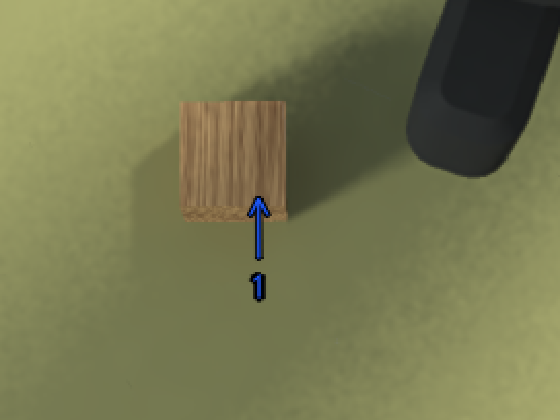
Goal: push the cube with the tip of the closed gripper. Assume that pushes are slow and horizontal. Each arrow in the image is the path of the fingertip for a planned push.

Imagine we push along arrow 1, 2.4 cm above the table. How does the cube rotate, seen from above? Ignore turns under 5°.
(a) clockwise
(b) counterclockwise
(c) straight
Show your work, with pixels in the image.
The push goes from [259, 258] to [258, 198].
In the image, it goes mostly up.
The center of mass is at [234, 163].
The push's line passes right of the center of mass.
Pushing up, right of the center of mass, turns it counterclockwise.
Answer: b
